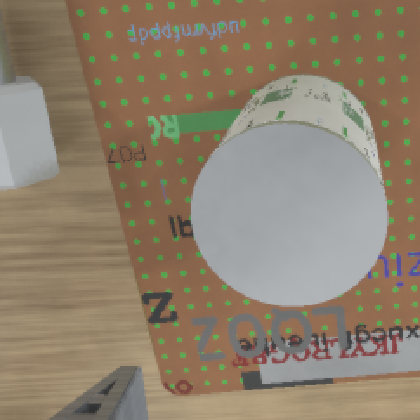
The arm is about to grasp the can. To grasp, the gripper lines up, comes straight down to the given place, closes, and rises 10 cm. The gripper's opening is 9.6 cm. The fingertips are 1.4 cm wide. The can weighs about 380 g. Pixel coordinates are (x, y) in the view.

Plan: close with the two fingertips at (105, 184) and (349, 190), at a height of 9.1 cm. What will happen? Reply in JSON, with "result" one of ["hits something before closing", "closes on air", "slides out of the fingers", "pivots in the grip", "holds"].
{"result": "hits something before closing"}
